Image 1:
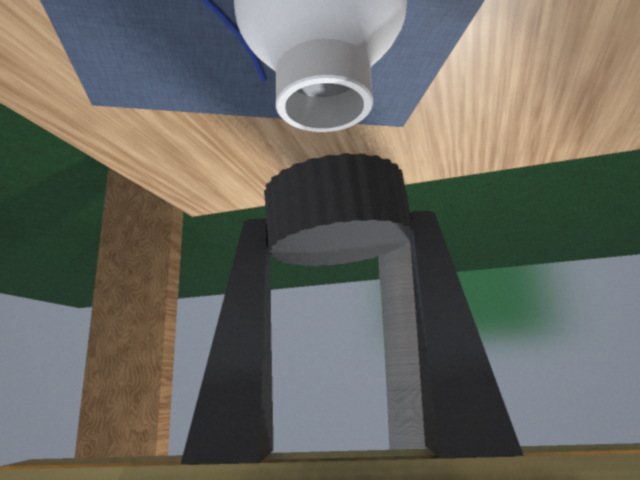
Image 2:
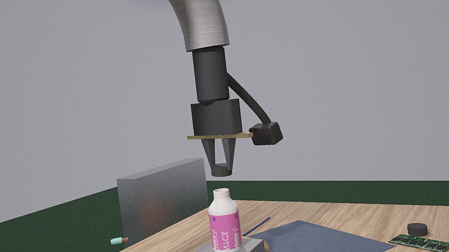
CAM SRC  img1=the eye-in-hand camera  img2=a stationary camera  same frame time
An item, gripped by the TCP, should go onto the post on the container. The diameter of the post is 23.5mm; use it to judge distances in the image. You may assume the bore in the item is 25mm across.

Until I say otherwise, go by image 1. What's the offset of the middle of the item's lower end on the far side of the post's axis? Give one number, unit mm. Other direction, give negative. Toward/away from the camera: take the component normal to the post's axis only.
-4
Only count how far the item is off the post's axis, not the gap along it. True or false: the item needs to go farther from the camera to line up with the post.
True
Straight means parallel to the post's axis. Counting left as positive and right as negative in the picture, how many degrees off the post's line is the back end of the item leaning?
-5°
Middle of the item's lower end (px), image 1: (333, 187)
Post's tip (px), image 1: (324, 107)
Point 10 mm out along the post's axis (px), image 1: (325, 144)
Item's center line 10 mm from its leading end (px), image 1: (339, 229)
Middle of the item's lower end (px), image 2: (221, 174)
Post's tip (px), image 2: (221, 190)
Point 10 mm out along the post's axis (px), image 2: (220, 183)
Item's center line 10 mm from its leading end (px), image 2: (221, 167)
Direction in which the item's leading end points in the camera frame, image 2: [0.05, 0.99, 0.12]
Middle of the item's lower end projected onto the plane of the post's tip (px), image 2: (223, 189)
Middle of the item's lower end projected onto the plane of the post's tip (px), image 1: (329, 98)
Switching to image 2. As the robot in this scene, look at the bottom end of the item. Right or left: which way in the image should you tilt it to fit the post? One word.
right
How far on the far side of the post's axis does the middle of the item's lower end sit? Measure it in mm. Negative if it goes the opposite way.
+2
